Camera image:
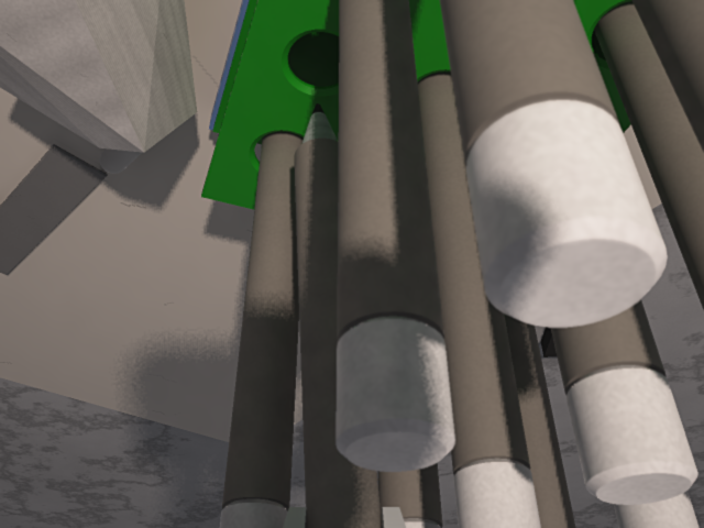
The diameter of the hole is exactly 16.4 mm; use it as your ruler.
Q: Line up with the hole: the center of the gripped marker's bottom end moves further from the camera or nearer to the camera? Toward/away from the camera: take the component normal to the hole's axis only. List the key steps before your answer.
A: Leading end at (317, 105), hole at (321, 64)
Gap along the axis ≈ 1.7 mm
Pushed straight in, it lands at (317, 101)
Its miss has a component of 37.0 px further from the camera
Scale that way ≈ 3.31 px/mm
Offset = 37.0 / 3.31 = 11.2 mm
Final answer: nearer

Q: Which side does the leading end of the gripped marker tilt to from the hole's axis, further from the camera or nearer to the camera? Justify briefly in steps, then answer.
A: Leading end at (317, 105)
50 mm back along its center line: (328, 269)
If it were straight, that would be at (312, 260)
The difference has a component of 9.5 px further from the camera
At about 2.91 px/mm, that's 9.5 / 2.91 = 3.3 mm
Its tail end leans asin(3.3 / 50) = 4° that way, so its leading end points nearer to the camera
Final answer: nearer

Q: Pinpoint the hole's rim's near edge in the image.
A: (322, 34)

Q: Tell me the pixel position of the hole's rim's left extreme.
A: (287, 62)

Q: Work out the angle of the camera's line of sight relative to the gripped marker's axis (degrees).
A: 43 deg

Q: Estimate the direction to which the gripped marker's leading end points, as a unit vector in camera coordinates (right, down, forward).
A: [-0.07, -0.83, 0.56]
